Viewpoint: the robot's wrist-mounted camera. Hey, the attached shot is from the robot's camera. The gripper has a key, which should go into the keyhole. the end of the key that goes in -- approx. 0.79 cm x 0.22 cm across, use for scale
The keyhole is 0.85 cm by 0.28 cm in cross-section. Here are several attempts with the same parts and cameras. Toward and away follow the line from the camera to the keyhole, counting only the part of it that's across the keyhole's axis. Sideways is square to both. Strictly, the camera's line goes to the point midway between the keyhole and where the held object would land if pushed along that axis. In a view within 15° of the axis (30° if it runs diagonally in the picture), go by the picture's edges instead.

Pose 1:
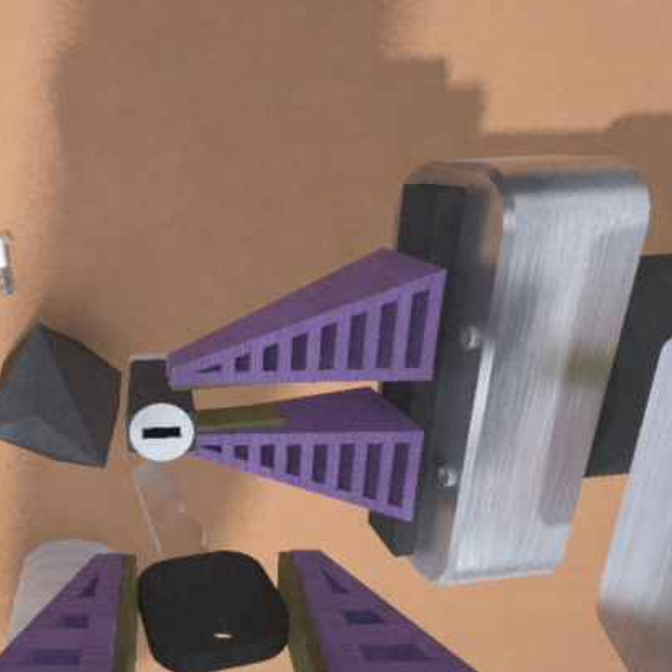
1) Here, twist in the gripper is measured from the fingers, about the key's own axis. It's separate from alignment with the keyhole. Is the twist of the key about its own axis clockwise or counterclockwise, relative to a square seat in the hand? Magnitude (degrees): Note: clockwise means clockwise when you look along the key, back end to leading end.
0 deg
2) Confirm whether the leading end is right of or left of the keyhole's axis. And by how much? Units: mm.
Left, 2.7 mm
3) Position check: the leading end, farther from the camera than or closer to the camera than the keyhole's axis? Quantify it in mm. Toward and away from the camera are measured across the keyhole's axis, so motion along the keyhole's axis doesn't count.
Farther, 2.7 mm
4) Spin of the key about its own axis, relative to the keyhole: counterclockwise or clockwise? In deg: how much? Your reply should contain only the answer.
0 deg
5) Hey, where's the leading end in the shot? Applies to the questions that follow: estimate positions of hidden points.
(149, 465)
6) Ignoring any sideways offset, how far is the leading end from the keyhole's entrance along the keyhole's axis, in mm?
9.1 mm

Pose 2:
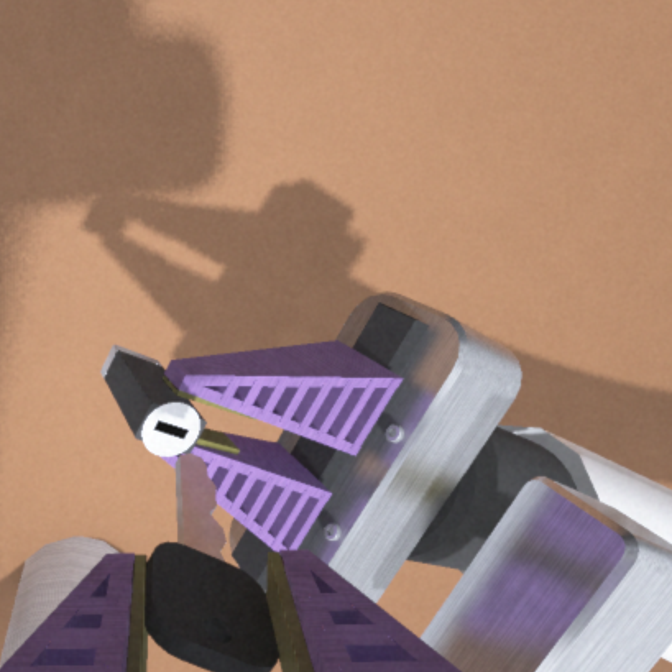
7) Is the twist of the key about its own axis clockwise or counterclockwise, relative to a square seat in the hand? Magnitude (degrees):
Clockwise, 28 deg
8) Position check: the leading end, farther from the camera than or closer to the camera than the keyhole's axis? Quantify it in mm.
Closer, 1.2 mm
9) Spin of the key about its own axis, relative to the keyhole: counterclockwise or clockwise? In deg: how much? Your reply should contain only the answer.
Counterclockwise, 1 deg
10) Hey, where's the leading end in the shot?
(194, 459)
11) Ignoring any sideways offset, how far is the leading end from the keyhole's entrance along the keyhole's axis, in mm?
15.5 mm

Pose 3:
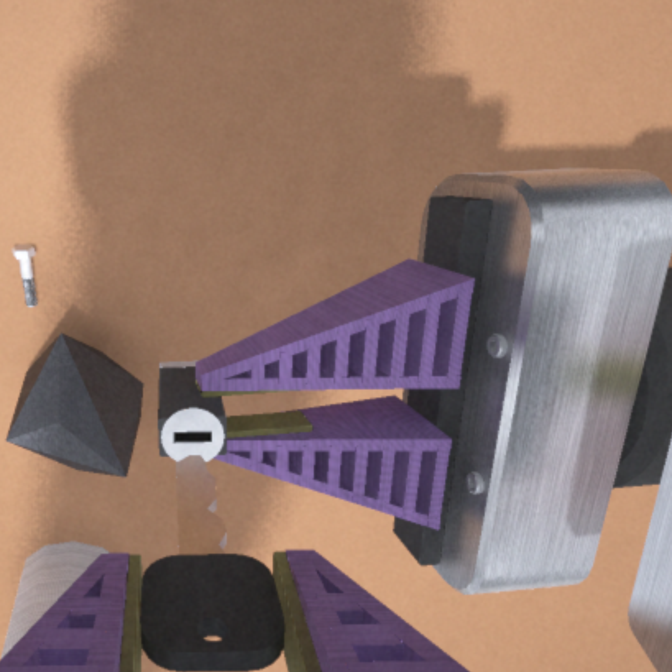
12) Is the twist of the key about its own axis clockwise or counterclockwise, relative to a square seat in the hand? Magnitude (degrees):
0 deg
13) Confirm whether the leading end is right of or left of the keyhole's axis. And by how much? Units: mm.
0.0 mm
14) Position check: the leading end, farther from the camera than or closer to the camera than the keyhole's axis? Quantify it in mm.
0.0 mm
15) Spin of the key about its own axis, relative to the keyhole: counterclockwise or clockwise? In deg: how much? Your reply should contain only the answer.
0 deg
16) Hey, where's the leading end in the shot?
(194, 459)
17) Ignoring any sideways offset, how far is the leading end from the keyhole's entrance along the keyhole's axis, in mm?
10.5 mm

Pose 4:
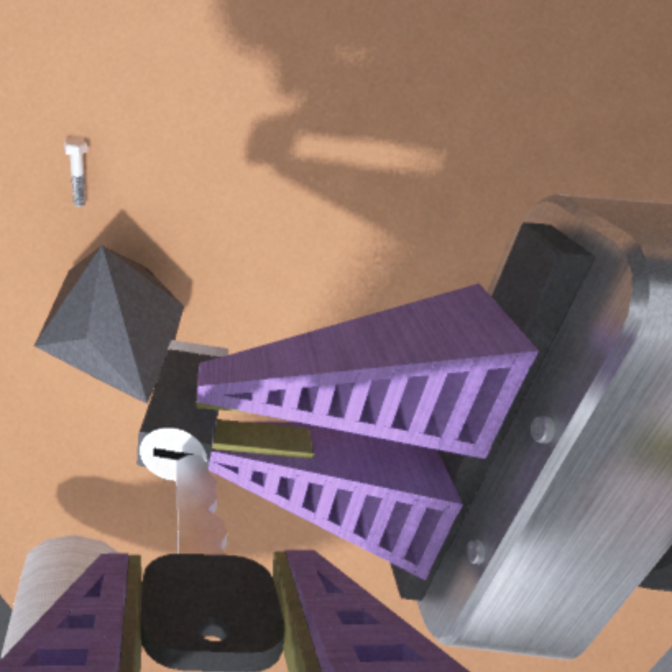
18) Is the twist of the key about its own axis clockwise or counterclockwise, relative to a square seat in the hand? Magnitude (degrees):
Clockwise, 4 deg
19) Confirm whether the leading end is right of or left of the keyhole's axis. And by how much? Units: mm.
Right, 4.6 mm
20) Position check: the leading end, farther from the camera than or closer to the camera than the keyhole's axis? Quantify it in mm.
Closer, 0.8 mm
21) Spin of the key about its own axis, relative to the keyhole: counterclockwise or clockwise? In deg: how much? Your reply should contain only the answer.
Counterclockwise, 3 deg
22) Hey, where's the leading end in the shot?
(194, 459)
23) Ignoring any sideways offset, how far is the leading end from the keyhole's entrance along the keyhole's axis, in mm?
0.6 mm

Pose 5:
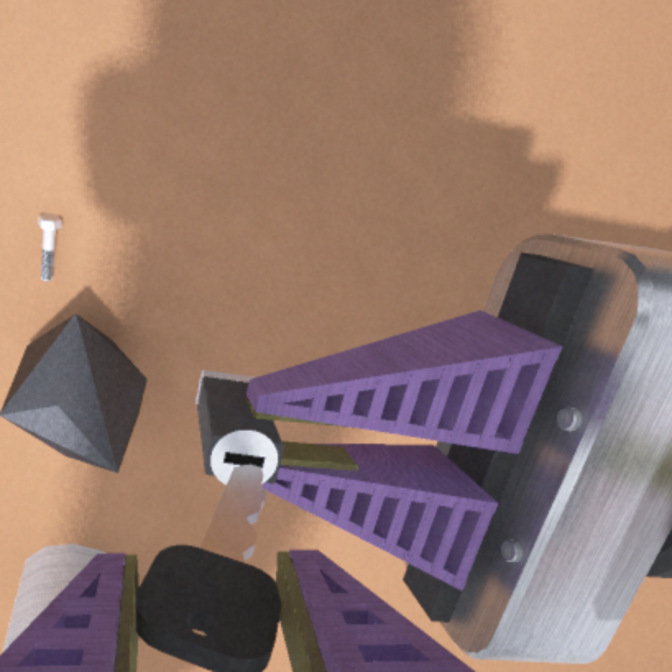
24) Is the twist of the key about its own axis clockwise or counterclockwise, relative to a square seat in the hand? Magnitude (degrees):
Clockwise, 12 deg
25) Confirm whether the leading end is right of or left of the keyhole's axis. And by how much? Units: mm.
Right, 1.5 mm
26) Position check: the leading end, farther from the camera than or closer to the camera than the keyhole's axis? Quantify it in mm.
Farther, 0.8 mm
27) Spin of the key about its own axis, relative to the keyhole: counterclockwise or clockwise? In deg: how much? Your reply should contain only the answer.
Clockwise, 1 deg
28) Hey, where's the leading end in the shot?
(254, 470)
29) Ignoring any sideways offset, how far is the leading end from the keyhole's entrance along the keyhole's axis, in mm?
3.8 mm

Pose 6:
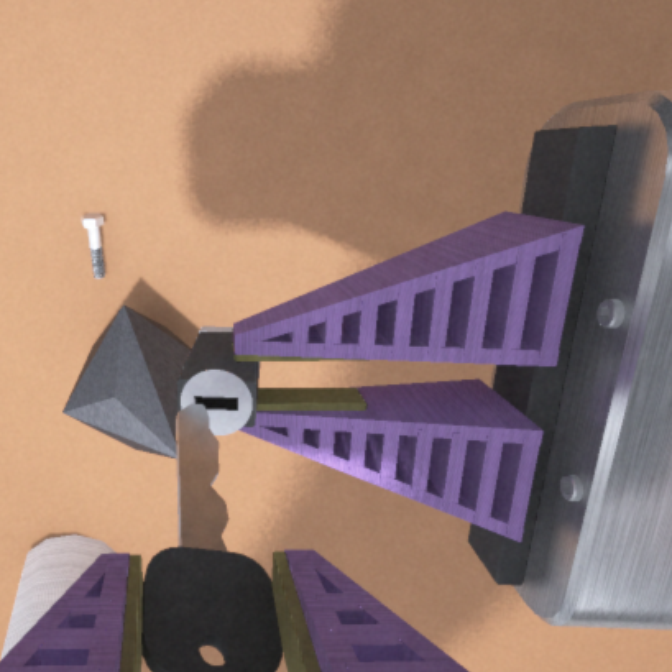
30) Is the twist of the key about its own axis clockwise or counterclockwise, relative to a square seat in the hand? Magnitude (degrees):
Clockwise, 11 deg
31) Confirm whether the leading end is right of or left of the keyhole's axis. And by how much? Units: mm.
Left, 3.4 mm
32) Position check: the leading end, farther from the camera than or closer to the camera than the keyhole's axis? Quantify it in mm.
Farther, 1.8 mm
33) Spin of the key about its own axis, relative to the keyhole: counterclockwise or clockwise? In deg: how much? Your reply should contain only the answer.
Clockwise, 13 deg
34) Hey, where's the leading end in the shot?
(196, 408)
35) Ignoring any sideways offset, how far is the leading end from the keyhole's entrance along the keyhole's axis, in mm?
0.7 mm

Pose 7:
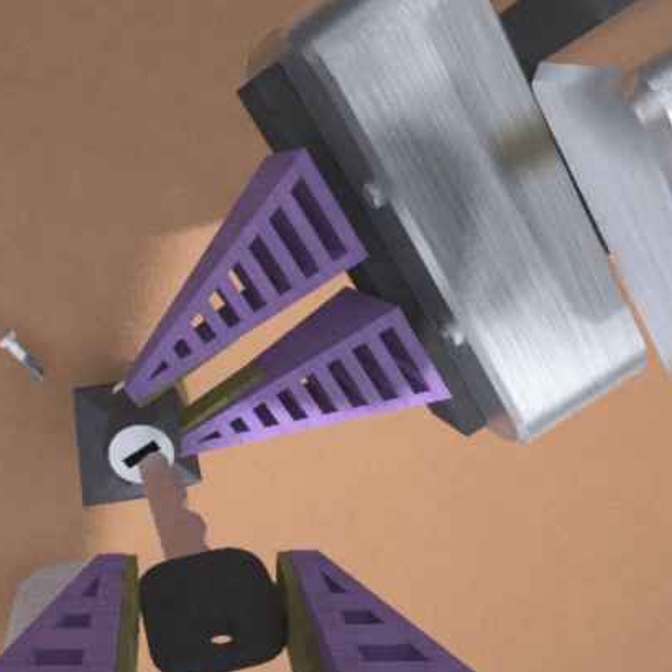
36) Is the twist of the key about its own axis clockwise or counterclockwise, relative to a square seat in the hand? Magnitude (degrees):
Counterclockwise, 5 deg
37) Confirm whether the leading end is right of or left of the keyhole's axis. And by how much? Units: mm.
Right, 2.9 mm
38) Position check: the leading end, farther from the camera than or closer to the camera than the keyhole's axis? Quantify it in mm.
Closer, 2.3 mm
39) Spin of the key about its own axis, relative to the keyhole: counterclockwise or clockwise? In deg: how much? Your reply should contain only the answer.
Clockwise, 28 deg
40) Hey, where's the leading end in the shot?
(155, 457)
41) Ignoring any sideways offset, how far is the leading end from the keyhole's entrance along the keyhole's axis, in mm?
5.0 mm

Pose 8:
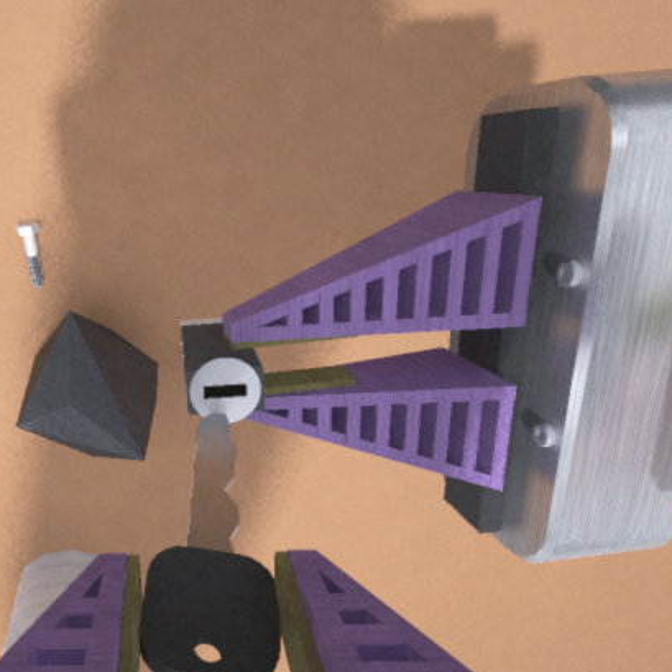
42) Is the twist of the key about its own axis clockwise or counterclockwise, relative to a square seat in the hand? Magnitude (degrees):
Clockwise, 7 deg
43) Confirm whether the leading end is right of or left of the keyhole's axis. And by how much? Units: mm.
Left, 2.3 mm
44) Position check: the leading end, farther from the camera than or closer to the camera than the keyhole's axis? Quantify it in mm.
Farther, 4.3 mm
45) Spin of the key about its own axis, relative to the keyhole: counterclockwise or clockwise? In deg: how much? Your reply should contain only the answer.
Clockwise, 10 deg
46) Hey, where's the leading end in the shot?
(219, 417)
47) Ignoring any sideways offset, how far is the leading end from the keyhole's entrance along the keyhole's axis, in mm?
1.9 mm
